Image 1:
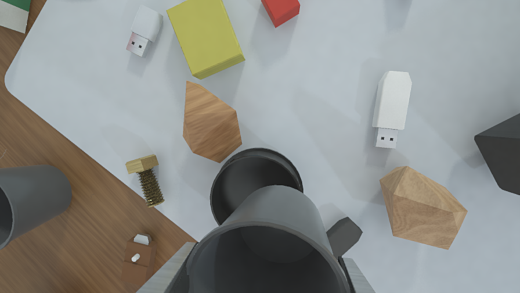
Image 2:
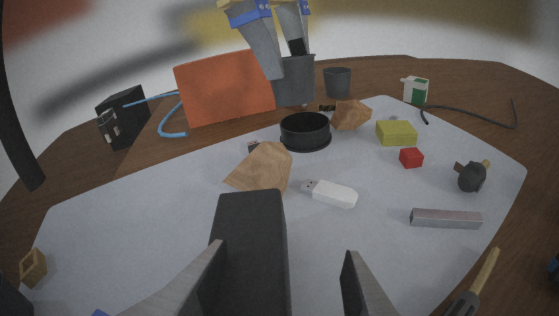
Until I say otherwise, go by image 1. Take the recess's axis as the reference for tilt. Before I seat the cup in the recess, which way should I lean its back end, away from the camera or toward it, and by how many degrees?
Toward the camera, by 6 degrees.
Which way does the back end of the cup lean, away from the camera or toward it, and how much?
Away from the camera, 6 degrees.
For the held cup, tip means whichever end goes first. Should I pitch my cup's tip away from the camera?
Yes.
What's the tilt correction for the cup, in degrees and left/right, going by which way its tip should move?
4° left
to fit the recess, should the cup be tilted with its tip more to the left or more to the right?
left
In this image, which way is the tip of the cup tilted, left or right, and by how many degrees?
Right, 4 degrees
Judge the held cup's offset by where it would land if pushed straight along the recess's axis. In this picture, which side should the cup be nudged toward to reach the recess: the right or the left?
It should be nudged toward the left.
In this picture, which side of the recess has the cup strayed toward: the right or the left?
It has strayed toward the right.
